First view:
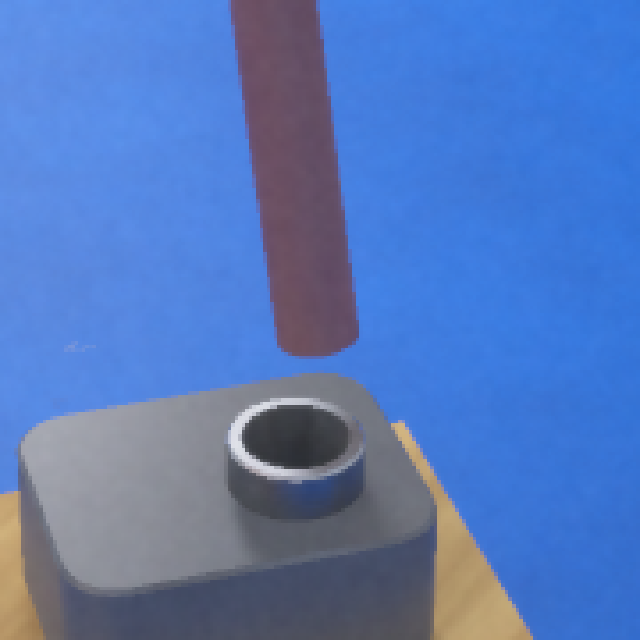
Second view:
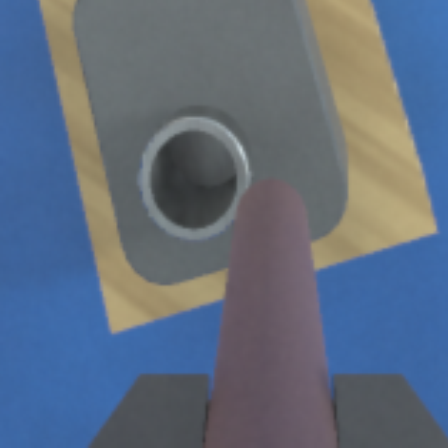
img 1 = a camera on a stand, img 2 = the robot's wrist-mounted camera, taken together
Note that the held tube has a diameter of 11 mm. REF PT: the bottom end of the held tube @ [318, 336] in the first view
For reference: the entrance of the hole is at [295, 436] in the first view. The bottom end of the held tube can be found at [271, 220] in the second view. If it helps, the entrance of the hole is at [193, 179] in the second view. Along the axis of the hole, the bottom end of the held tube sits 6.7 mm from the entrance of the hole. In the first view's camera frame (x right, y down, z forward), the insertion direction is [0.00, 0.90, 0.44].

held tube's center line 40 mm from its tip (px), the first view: [280, 58]
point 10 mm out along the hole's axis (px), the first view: [295, 371]
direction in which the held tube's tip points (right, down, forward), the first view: [0.13, 0.92, 0.37]
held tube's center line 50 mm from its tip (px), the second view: [271, 358]
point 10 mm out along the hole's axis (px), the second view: [183, 203]
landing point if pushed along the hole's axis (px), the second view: [274, 203]
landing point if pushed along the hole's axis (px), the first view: [317, 378]
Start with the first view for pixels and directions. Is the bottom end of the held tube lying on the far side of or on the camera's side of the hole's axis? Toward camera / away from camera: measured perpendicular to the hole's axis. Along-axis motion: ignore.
far side
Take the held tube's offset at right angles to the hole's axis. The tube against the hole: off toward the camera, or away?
away
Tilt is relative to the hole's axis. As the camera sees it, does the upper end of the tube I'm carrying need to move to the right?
Yes
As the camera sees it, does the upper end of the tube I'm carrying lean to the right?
No
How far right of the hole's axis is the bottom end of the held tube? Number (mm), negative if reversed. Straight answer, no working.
+2.8
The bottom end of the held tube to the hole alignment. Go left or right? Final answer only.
left
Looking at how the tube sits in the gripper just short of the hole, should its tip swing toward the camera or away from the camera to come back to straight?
Its tip should swing 4° away from the camera.
